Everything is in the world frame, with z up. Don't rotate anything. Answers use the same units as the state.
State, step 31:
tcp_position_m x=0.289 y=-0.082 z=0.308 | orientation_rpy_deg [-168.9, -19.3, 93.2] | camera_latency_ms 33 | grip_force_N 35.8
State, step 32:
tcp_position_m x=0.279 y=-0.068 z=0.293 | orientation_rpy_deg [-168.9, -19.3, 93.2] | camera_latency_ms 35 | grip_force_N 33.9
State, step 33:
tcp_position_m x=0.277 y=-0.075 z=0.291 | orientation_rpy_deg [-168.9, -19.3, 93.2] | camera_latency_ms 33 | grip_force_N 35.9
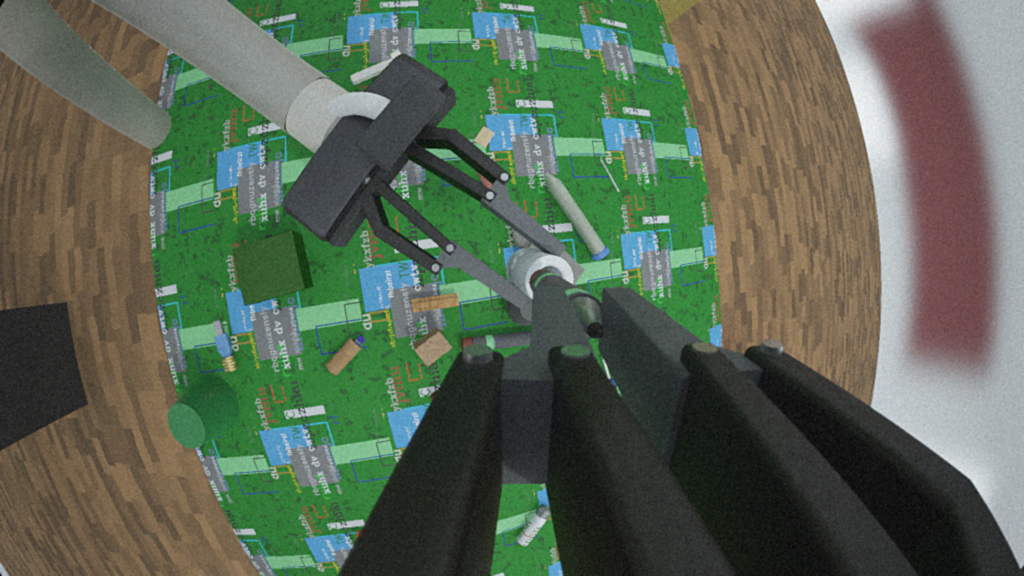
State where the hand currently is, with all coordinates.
x=0.277 y=-0.075 z=0.291

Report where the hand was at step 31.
x=0.289 y=-0.082 z=0.308
